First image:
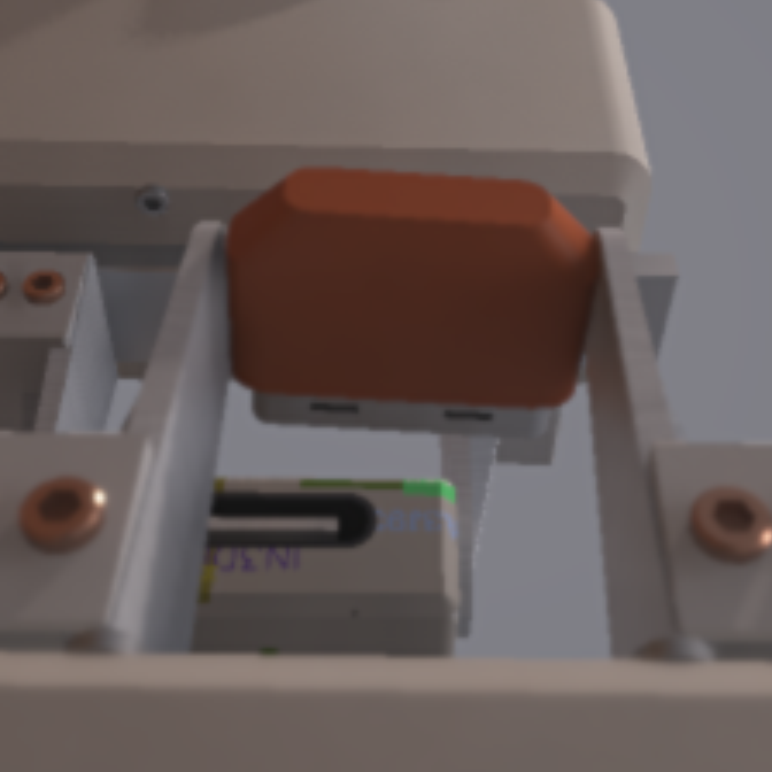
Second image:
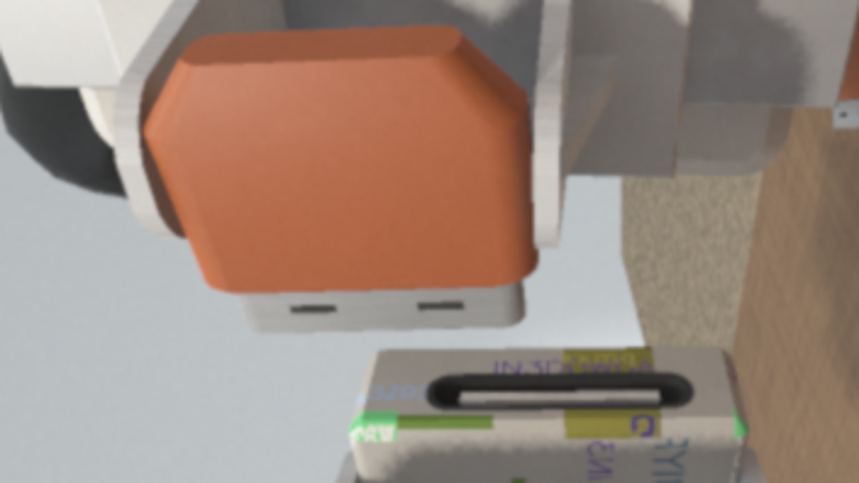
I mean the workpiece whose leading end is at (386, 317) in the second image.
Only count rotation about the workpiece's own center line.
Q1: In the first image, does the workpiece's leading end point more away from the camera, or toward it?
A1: away
